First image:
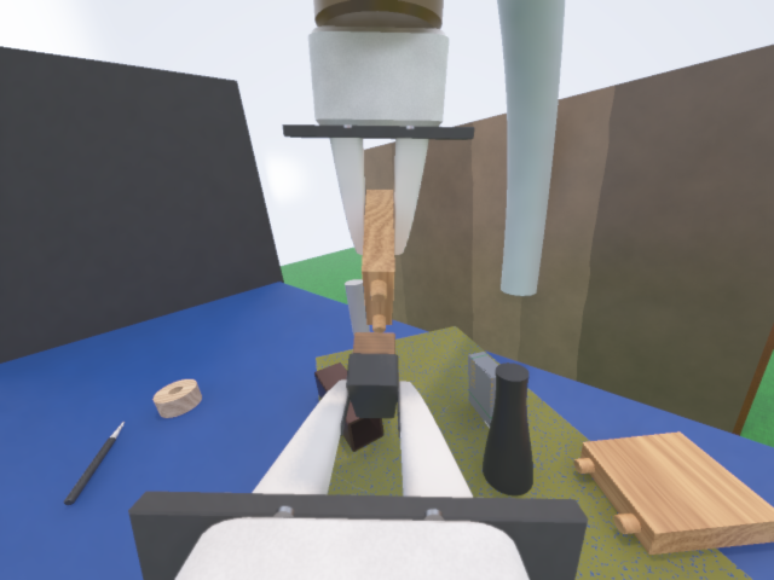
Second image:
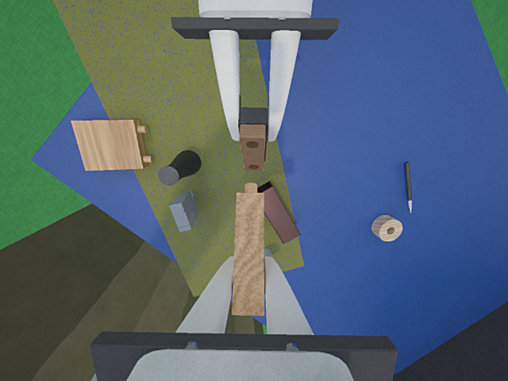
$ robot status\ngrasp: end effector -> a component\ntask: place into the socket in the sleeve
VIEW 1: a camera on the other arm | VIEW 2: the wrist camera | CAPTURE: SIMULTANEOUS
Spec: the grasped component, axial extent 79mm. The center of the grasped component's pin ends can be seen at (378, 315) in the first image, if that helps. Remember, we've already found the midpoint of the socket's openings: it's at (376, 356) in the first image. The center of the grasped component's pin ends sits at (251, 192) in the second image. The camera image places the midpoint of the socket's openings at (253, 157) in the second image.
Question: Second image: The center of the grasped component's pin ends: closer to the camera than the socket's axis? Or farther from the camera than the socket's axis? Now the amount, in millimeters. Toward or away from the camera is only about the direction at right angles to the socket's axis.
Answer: farther, 6.3 mm

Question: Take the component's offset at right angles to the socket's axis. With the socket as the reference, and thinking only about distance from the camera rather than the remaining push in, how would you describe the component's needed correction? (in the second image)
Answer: Closer to the camera

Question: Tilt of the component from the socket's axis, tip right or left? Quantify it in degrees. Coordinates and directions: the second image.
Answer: left, 1°
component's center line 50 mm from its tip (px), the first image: (379, 252)
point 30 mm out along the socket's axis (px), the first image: (378, 307)
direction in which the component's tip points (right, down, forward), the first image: [0.01, 0.82, -0.57]
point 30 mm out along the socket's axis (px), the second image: (251, 192)
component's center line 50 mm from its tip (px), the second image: (250, 258)
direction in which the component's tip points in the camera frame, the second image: [0.01, -0.95, 0.30]
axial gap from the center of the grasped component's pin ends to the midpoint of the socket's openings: 28.2 mm
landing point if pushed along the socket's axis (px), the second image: (253, 160)
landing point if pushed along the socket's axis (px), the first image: (376, 361)

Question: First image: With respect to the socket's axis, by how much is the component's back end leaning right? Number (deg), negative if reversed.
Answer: -1
